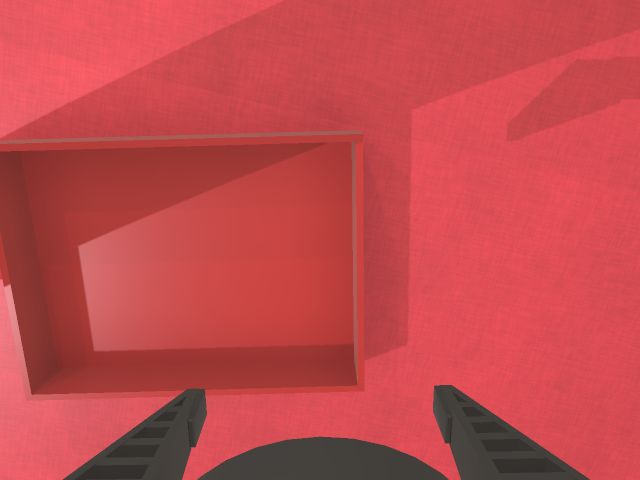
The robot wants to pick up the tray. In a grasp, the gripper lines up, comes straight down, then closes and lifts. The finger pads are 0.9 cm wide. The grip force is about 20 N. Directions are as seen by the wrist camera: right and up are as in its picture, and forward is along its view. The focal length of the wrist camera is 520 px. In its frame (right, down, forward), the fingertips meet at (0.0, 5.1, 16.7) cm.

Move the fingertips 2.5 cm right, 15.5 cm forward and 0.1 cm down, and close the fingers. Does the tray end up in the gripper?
Yes.
